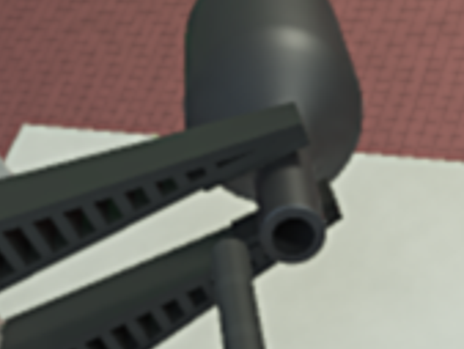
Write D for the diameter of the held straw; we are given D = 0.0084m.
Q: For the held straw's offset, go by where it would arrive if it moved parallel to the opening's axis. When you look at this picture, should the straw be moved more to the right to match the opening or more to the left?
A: right

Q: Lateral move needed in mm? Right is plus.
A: 14.7 mm

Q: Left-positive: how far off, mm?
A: 14.7 mm

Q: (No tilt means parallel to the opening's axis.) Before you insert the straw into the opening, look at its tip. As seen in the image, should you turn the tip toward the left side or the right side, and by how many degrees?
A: The right side, 3 degrees

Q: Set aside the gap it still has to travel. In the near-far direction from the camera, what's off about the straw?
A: It's too near the camera.

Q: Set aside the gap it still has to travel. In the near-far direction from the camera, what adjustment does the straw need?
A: Move it farther from the camera.
